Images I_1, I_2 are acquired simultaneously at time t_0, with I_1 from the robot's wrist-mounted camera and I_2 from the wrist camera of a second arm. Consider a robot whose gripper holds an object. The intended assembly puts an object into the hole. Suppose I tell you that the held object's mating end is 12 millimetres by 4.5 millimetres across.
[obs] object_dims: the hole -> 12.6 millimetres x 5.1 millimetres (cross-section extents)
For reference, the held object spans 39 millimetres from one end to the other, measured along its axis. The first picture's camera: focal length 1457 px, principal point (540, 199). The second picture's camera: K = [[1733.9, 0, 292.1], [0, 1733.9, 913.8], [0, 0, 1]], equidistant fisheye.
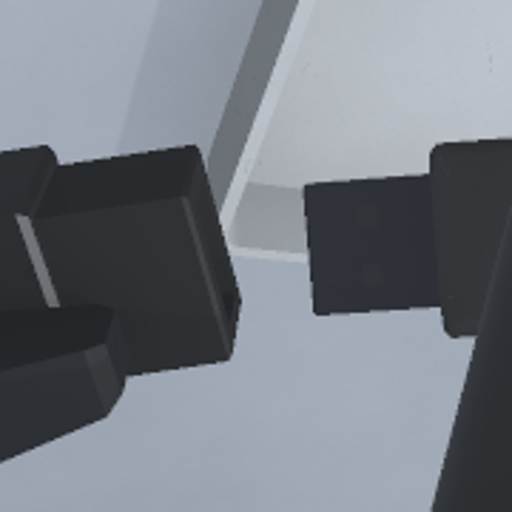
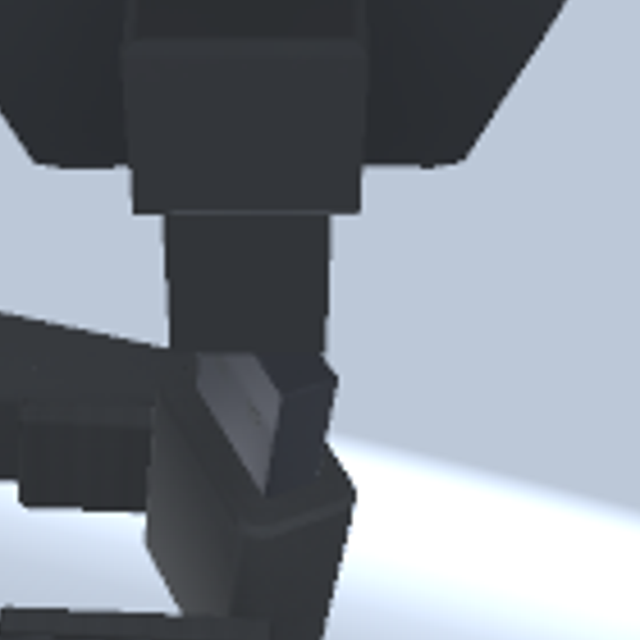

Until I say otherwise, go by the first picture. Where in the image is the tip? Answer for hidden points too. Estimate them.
(312, 248)

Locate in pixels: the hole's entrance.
(216, 252)

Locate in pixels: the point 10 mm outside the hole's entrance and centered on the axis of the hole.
(326, 235)

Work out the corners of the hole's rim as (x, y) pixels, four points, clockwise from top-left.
(202, 178), (235, 294), (229, 324), (195, 206)

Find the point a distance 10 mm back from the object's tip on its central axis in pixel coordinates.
(420, 240)

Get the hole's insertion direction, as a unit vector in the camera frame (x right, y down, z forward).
[-0.99, 0.15, -0.01]

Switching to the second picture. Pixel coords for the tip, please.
(272, 328)

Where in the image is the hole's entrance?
(249, 264)

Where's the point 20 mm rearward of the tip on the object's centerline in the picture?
(246, 496)

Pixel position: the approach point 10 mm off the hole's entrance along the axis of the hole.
(250, 366)

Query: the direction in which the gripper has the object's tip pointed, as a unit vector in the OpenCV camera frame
[0.11, -0.39, -0.91]

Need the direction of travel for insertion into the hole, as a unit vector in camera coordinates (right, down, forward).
[0.01, -0.42, -0.91]

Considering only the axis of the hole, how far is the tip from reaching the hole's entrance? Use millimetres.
8 mm

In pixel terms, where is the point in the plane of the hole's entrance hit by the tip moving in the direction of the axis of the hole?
(272, 243)

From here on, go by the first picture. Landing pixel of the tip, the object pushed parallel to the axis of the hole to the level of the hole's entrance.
(223, 262)

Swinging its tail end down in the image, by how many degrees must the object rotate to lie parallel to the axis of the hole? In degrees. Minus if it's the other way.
-4

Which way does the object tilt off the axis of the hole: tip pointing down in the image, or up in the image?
up

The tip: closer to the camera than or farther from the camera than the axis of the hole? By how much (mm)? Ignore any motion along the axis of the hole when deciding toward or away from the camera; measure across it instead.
2 mm farther

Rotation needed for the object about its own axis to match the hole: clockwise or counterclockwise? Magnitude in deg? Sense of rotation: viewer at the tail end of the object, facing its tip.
27° counterclockwise

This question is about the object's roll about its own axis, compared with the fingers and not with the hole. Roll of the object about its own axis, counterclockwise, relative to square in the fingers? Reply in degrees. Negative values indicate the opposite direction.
-27

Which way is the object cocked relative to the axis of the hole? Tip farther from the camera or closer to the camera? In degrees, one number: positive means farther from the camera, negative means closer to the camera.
4

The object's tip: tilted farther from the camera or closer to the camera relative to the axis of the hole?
farther
